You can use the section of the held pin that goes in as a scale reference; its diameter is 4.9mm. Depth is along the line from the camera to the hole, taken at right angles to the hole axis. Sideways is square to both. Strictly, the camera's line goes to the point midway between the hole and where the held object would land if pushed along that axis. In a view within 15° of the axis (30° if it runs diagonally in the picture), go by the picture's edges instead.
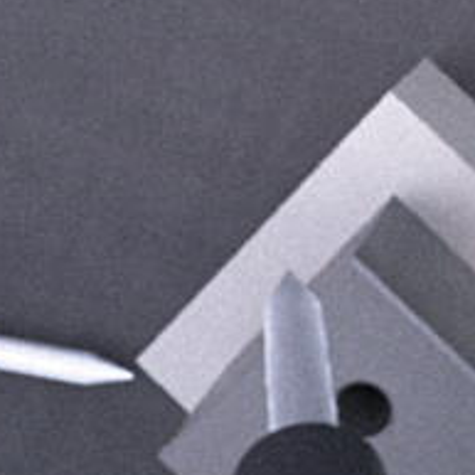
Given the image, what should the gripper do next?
Swing the held pin's tail end 19° left, pivoting on its tip. Move the held pin 12.7 mm right and 12.8 mm away from the camera. Then guide it straight in.
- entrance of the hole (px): (362, 411)
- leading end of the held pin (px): (289, 273)
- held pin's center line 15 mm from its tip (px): (297, 360)
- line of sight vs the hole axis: 25°
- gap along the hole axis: 10.1 mm
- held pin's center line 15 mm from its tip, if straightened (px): (244, 329)
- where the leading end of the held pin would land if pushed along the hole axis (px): (312, 243)
